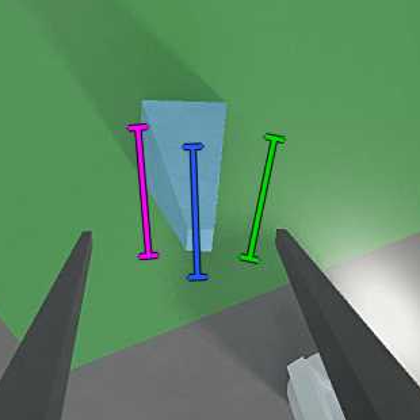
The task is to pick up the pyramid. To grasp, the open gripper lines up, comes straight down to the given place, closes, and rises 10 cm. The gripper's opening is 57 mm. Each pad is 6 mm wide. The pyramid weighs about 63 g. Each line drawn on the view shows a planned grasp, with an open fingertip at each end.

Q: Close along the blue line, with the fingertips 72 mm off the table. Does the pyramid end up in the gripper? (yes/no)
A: yes
